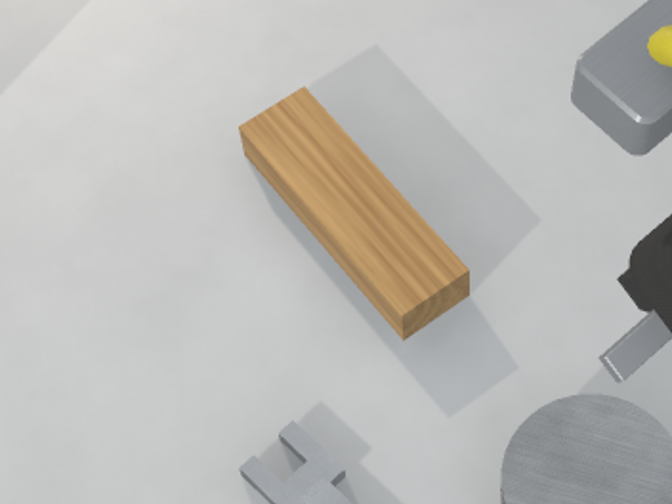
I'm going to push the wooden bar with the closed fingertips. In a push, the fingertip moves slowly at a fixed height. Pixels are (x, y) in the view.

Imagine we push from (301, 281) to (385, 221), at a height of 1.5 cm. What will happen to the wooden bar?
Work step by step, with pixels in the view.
In the view, it goes mostly right.
The center of mass is at (352, 210).
The push's line passes below the center of mass.
Pushing right, below the center of mass, turns it counterclockwise.
Answer: It slides, and turns counterclockwise by about 30° (seen from above).
